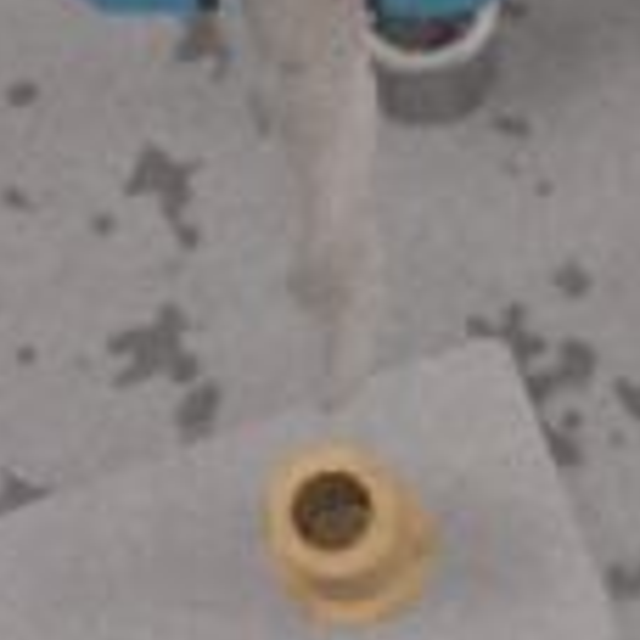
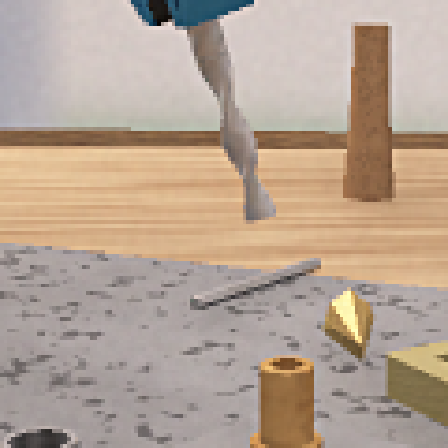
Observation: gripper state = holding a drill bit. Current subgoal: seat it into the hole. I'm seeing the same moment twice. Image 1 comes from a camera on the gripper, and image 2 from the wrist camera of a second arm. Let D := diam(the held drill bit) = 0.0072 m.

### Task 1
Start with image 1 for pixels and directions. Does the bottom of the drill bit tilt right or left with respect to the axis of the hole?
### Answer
left
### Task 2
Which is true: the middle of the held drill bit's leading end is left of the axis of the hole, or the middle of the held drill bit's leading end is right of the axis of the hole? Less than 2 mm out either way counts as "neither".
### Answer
right
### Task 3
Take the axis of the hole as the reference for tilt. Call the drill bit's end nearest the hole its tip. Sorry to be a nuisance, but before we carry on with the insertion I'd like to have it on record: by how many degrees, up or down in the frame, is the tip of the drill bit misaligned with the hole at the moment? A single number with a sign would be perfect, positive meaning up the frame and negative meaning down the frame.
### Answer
-17°
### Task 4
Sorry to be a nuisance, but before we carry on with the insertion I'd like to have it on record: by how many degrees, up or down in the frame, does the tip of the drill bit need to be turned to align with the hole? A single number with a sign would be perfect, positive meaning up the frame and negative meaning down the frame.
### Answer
+17°
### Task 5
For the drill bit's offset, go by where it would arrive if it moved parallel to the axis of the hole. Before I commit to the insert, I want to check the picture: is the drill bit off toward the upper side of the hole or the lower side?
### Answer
It's off toward the upper side in the picture.
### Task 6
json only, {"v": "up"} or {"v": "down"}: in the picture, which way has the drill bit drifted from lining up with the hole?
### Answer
{"v": "up"}
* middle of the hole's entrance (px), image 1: (331, 511)
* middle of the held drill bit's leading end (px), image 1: (346, 376)
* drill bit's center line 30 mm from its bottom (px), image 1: (317, 109)
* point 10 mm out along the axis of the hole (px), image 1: (319, 490)
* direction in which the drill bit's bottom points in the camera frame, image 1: [-0.03, 0.46, 0.89]
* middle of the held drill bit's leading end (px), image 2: (261, 217)
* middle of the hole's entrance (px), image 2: (286, 364)
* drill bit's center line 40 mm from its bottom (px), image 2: (208, 43)
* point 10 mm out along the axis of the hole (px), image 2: (287, 321)
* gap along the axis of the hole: 33.2 mm
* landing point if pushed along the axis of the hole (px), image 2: (260, 361)
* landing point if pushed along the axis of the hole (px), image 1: (381, 467)
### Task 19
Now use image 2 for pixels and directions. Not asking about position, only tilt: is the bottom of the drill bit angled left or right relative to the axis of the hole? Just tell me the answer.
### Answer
right
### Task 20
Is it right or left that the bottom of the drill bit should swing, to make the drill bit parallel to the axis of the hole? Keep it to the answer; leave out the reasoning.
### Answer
left
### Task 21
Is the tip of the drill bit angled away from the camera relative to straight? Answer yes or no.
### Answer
yes
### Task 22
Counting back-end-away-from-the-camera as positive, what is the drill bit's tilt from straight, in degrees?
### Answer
-7 degrees
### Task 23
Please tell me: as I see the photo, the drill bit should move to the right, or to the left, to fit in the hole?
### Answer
To the right
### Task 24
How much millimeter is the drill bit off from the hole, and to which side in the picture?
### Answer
5.7 mm to the left
